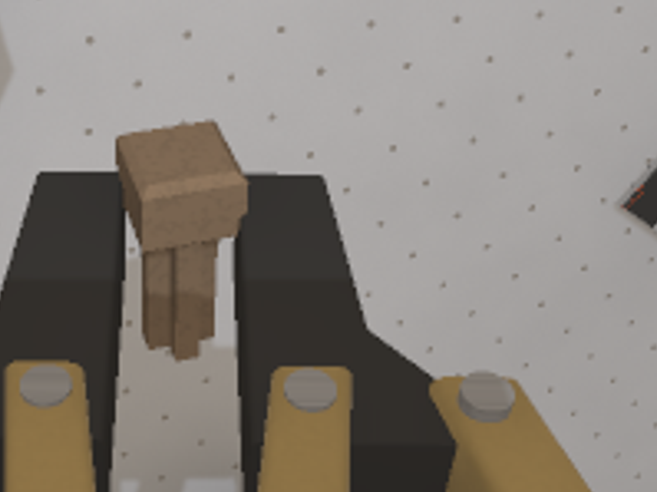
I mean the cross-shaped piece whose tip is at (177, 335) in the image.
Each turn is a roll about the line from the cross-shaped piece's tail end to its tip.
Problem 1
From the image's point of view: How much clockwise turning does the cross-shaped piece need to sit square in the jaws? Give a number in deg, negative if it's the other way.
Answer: 16.3

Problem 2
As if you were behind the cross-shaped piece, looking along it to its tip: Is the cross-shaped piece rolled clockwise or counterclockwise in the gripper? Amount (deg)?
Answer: Counterclockwise, 16.3 degrees

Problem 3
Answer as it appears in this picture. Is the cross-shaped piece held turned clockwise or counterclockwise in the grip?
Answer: Counterclockwise
